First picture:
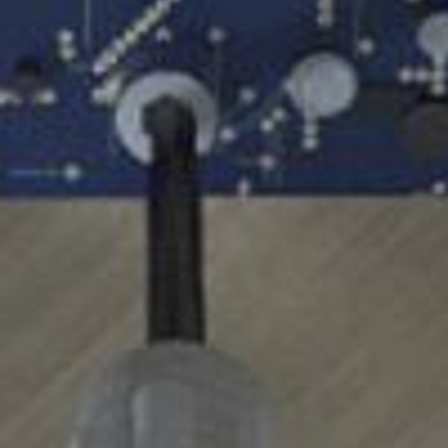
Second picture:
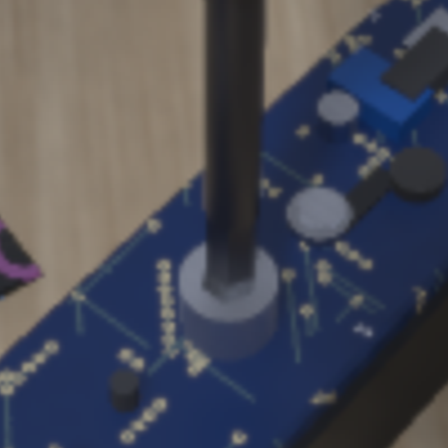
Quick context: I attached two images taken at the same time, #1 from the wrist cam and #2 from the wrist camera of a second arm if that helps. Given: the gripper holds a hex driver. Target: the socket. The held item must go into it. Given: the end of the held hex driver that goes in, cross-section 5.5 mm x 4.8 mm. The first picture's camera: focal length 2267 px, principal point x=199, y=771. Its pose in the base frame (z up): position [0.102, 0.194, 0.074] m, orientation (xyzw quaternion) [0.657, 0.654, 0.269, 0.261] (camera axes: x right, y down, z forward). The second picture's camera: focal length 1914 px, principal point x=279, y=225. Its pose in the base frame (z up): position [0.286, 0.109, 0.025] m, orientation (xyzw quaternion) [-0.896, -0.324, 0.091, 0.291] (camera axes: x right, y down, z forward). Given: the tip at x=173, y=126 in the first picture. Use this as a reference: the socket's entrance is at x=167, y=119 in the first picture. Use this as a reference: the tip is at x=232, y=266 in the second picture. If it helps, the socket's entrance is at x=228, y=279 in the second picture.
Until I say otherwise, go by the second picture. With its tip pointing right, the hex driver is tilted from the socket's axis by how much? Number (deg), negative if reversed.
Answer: 0
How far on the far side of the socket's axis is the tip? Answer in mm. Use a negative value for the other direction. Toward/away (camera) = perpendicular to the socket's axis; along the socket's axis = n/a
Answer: 1
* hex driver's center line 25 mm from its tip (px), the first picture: x=175, y=257
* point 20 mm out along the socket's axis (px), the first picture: x=167, y=221
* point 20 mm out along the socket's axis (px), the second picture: x=229, y=162
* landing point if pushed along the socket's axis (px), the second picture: x=232, y=274
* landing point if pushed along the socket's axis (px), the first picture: x=173, y=118
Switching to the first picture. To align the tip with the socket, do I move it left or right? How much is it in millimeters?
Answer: 1 mm left
